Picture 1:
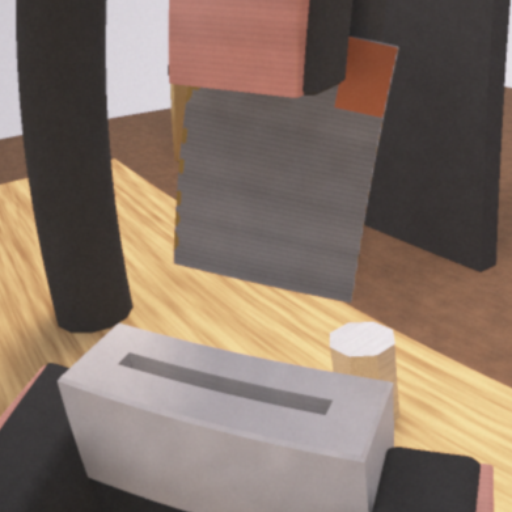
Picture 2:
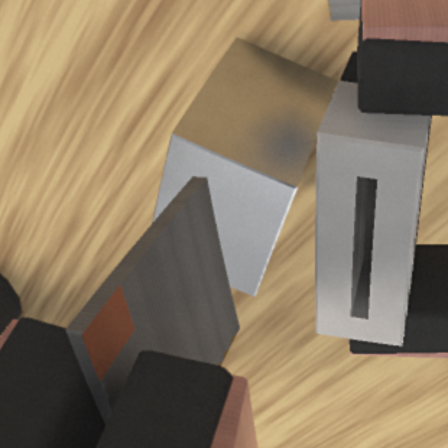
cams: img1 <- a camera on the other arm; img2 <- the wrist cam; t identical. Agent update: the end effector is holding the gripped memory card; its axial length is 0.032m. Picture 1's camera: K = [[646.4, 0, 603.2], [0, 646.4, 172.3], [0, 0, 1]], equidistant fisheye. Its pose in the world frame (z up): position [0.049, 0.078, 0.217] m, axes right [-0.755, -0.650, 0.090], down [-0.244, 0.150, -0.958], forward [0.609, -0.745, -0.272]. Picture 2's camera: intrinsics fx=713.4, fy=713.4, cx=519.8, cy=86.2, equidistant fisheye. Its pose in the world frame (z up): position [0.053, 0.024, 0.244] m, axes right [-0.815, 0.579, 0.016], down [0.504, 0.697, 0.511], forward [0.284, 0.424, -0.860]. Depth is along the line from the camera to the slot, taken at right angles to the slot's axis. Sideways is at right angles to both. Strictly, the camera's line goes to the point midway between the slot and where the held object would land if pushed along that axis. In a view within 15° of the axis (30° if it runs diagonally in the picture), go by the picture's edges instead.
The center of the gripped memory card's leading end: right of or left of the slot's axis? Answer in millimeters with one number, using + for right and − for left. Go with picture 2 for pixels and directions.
-18.0

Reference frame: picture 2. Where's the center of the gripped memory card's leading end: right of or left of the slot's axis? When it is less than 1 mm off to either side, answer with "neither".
Left

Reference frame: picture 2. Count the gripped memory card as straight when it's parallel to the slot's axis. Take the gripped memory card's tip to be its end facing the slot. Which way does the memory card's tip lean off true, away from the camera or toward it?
Away

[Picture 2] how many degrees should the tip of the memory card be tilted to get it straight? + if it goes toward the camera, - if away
+6°

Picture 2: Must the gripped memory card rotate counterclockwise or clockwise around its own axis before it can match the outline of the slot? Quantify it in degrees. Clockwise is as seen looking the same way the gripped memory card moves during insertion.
9° clockwise

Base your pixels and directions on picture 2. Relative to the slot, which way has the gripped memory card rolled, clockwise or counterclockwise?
Counterclockwise

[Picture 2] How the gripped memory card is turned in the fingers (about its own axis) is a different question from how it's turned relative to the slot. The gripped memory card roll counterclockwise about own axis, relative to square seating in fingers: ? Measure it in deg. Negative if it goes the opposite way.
+9

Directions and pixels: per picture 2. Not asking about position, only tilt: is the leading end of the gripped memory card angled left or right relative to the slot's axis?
Right
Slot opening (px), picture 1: (218, 383)
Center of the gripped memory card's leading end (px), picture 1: (261, 281)
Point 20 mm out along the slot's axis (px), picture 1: (199, 195)
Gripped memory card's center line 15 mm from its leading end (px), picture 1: (273, 168)
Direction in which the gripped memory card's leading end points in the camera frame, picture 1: [-0.27, 0.94, 0.20]
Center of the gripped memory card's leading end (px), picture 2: (217, 256)
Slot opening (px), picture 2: (362, 253)
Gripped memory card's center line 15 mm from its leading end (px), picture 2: (173, 324)
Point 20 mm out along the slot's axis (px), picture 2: (336, 370)
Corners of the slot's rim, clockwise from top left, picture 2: (356, 176), (377, 179), (368, 319), (350, 316)
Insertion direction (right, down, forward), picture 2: [-0.03, -0.46, 0.89]
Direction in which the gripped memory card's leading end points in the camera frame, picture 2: [0.00, -0.34, 0.94]
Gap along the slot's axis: 1.7 mm
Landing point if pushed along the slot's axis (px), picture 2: (220, 248)
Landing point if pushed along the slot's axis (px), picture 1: (262, 293)
